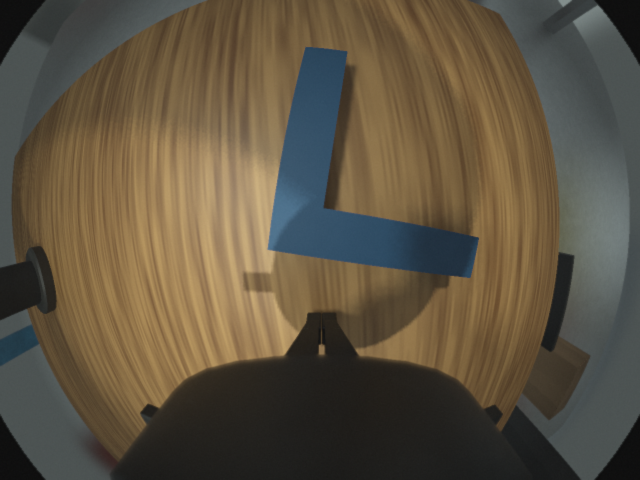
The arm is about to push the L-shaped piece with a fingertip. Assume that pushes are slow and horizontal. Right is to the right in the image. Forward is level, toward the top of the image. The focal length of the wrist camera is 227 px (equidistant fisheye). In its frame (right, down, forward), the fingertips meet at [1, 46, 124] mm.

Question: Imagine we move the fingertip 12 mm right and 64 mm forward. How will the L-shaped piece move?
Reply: It slides along with almost no turn.

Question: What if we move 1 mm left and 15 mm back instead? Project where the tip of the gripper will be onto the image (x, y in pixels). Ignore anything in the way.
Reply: [320, 342]

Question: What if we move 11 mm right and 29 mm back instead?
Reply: [338, 360]

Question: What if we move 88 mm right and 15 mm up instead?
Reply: [470, 320]
